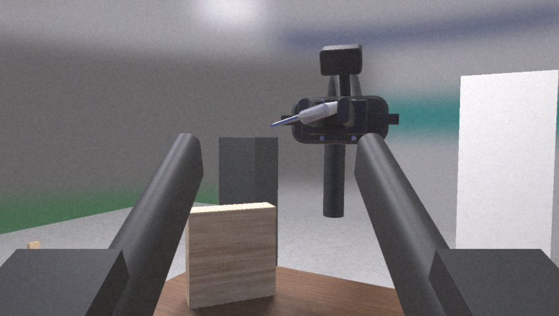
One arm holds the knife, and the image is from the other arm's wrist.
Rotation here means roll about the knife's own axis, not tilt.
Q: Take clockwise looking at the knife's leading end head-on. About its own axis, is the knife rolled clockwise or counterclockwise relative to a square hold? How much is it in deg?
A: counterclockwise, 18°
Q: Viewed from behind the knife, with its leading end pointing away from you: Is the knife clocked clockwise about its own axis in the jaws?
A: yes
